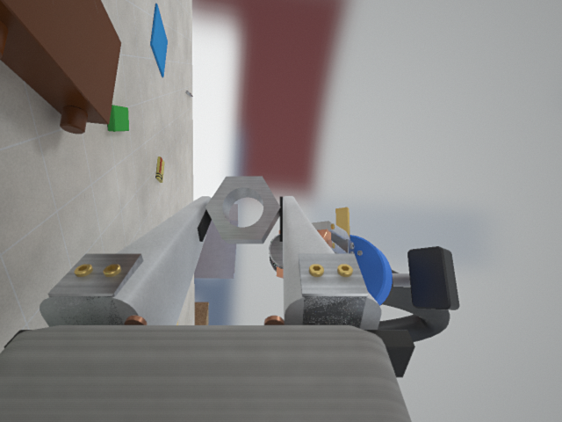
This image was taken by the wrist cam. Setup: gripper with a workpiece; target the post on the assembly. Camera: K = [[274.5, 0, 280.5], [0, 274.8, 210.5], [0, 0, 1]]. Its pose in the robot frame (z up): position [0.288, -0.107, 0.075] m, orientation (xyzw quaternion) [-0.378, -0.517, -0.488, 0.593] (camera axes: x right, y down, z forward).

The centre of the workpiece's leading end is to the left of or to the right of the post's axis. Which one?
Left

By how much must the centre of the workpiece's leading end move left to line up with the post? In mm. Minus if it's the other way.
-22

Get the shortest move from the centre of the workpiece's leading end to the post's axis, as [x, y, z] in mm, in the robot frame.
[18.4, -4.2, 21.6]

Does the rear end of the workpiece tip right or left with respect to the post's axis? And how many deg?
0 degrees

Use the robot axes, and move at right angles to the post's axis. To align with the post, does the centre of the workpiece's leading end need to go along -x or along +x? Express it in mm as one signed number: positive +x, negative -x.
18

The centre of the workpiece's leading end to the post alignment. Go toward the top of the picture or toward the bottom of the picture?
Down

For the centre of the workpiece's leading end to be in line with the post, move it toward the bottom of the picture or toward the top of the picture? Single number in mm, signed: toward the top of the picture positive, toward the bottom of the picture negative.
-19

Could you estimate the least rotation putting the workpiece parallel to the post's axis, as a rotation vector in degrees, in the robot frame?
[0, 0, 0]

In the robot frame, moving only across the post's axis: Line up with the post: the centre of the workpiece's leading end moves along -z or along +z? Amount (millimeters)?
+z, 22 mm
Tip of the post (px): (286, 249)
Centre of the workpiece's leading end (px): (247, 215)
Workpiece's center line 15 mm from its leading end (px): (243, 208)
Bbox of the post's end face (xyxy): [270, 233, 303, 266]
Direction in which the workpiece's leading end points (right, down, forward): [0.00, 0.24, 0.97]

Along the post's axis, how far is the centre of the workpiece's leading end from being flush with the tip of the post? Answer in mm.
Hard to tell when looking along the axis: roughly 0 to 16 mm. A side view would help.
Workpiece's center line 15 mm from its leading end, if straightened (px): (243, 208)
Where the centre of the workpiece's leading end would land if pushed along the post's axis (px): (247, 216)
